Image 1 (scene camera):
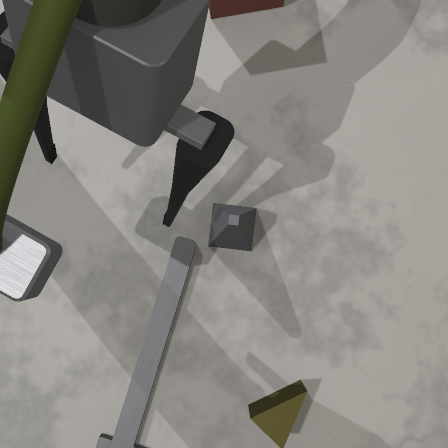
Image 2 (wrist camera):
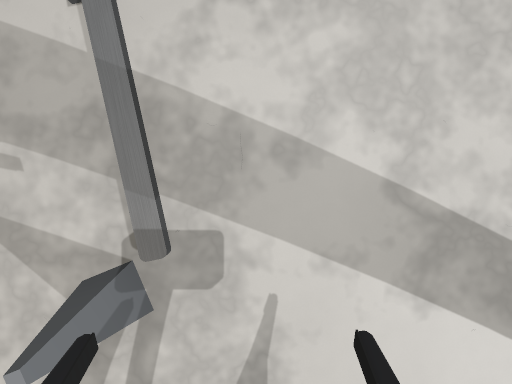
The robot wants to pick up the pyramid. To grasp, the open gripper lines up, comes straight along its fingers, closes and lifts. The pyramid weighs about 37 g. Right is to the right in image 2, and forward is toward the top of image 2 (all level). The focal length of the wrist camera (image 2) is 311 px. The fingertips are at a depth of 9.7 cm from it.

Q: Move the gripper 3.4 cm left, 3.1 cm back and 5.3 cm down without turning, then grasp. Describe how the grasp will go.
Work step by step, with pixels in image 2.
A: Open fingertips: (84, 348) and (249, 346)
Their height above the table: 4.6 cm
Way in: a finger hits the pyramid at (69, 355).
Answer: A finger hits the pyramid on the way in.
